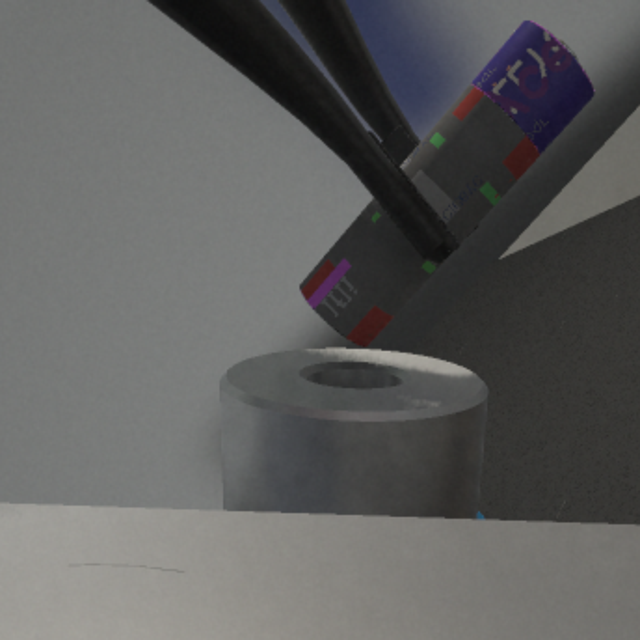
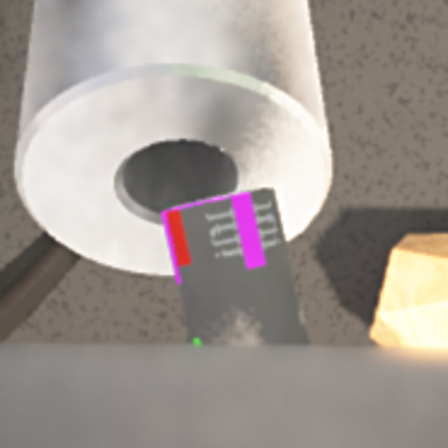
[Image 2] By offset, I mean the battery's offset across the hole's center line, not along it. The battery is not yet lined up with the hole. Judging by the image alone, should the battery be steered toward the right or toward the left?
Toward the left
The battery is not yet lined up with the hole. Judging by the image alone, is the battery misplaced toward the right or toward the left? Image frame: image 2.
Toward the right
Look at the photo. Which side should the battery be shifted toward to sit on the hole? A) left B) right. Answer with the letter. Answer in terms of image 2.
A
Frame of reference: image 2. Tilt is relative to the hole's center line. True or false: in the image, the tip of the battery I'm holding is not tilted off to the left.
False
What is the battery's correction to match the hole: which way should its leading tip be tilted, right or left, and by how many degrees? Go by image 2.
Right, 10.5 degrees
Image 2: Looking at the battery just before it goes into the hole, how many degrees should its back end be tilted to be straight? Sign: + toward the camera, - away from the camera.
+38.2°
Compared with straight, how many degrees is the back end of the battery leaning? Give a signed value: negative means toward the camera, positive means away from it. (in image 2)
+38.2°
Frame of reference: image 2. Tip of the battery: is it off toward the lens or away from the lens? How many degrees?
Toward the lens, 38.2°
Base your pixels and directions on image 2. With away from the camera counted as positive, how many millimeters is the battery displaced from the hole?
-6.0 mm
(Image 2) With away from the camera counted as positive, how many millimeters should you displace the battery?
6.0 mm
